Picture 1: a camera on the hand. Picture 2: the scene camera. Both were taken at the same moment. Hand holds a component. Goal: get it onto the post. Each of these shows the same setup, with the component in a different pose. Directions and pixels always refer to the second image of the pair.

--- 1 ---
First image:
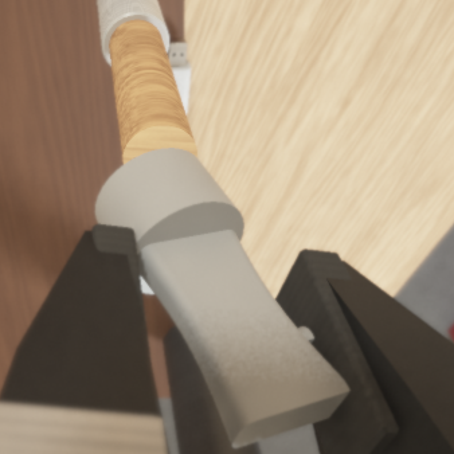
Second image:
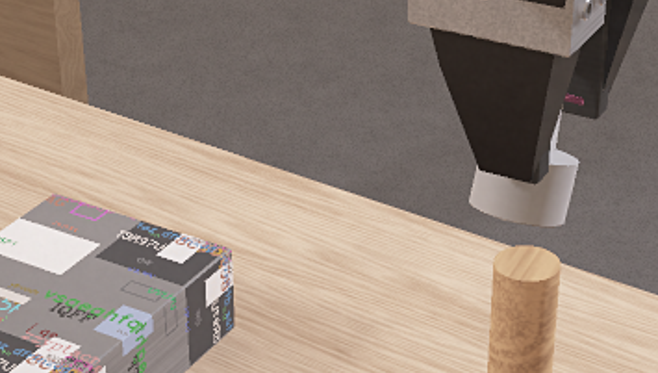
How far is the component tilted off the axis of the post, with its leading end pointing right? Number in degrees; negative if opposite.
-9
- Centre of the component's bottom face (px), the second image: (516, 212)
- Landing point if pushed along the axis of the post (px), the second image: (512, 270)

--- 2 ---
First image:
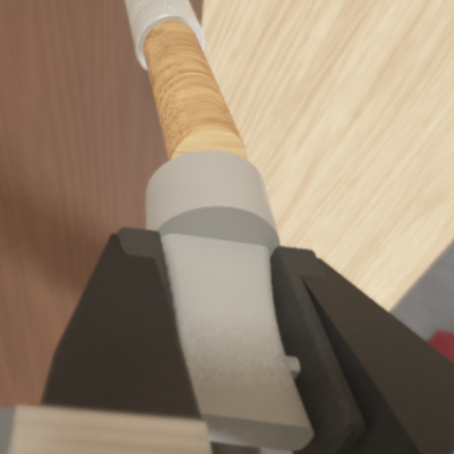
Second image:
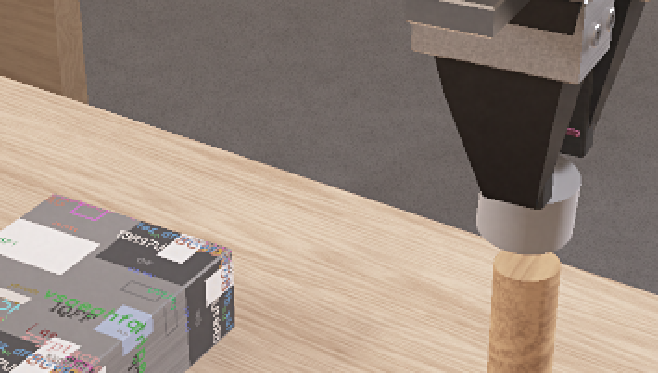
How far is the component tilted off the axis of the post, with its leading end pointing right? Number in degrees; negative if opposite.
-4
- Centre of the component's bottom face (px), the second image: (524, 226)
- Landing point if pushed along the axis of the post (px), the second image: (521, 269)

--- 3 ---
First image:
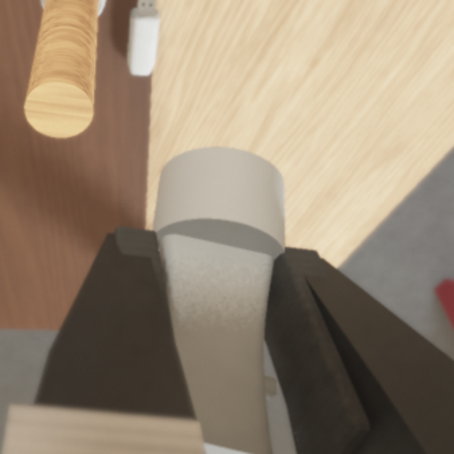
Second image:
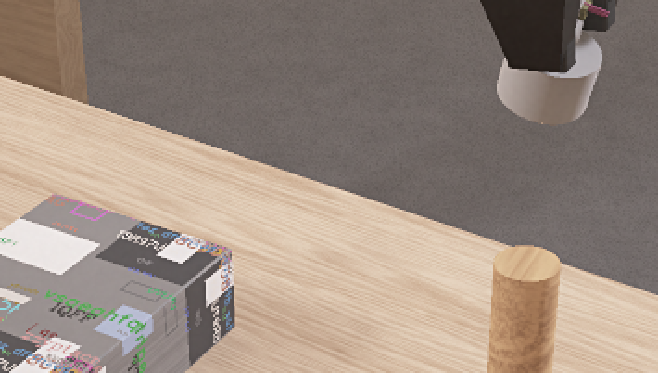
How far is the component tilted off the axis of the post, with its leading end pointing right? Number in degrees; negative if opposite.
-11
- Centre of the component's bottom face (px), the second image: (541, 95)
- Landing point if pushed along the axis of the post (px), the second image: (534, 195)

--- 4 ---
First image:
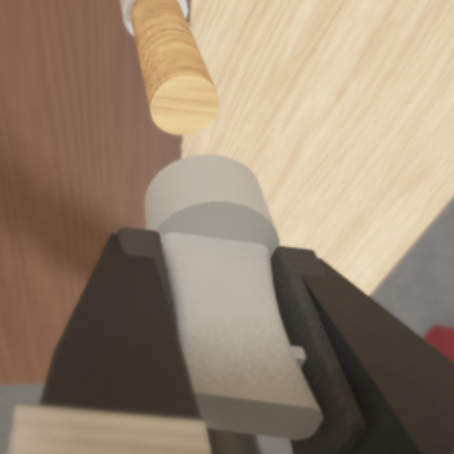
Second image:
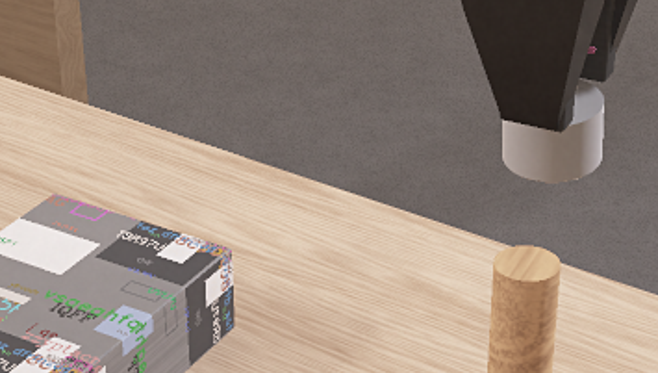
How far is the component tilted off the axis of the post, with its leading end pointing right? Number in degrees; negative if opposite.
3
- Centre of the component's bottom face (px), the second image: (552, 156)
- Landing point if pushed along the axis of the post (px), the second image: (543, 267)
